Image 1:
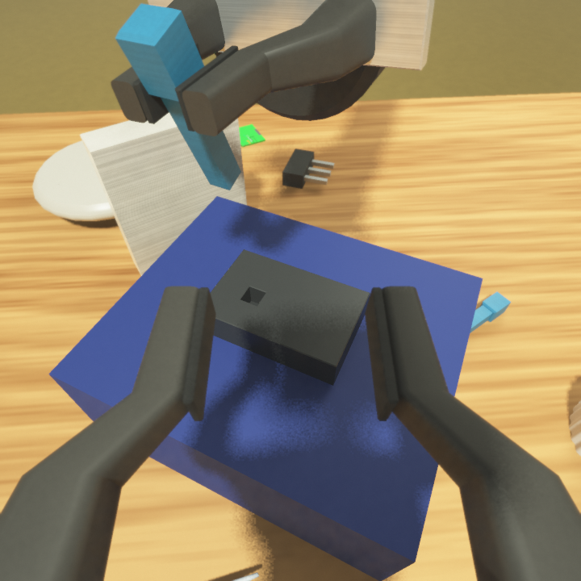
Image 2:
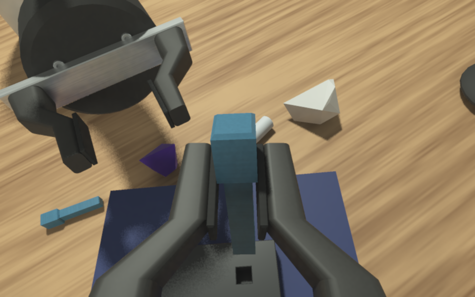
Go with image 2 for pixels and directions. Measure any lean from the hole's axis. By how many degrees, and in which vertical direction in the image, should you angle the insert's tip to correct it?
19° up
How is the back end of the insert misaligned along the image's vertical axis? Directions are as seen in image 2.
Tilted up
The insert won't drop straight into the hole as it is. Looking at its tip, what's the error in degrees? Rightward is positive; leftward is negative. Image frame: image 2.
-2°
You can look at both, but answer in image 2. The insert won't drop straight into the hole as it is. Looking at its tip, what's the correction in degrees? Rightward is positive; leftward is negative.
+2°
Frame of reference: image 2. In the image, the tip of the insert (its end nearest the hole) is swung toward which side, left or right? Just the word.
left
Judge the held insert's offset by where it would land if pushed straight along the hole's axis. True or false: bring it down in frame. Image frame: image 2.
True
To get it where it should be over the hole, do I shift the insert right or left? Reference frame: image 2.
left
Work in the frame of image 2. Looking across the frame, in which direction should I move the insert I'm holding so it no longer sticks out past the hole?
To the left.
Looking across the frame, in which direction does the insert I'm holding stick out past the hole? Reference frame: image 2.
To the right.
